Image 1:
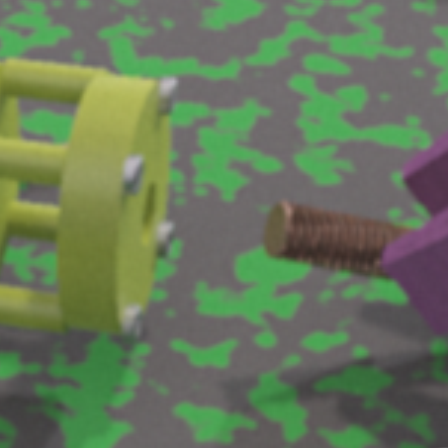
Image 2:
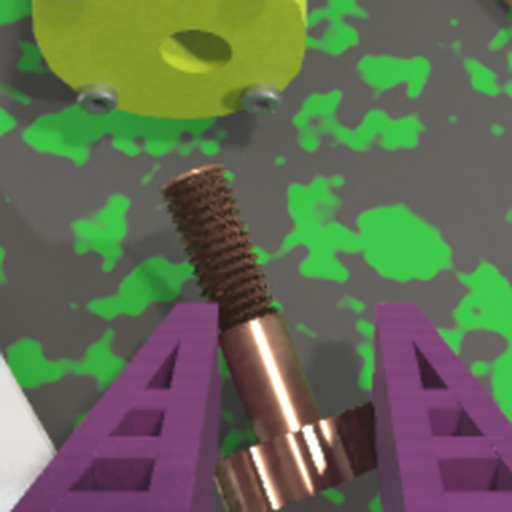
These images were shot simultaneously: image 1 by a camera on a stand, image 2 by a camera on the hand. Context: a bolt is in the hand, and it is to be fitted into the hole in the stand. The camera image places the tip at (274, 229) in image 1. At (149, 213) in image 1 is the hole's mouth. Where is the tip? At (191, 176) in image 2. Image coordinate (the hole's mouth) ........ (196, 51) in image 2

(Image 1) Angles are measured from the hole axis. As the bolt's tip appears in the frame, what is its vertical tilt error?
Tip tilted up
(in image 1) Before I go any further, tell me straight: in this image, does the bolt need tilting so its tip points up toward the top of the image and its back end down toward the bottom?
No
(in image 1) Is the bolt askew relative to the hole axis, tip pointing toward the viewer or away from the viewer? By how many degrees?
28 degrees toward
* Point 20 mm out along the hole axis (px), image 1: (299, 232)
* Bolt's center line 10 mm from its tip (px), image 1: (343, 243)
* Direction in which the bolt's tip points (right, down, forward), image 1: [-0.94, -0.17, -0.29]
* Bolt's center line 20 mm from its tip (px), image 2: (256, 343)
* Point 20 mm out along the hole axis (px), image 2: (190, 202)
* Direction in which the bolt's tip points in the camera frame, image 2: [-0.36, -0.93, 0.06]
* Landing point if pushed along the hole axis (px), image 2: (196, 51)
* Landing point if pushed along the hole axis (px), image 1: (149, 213)
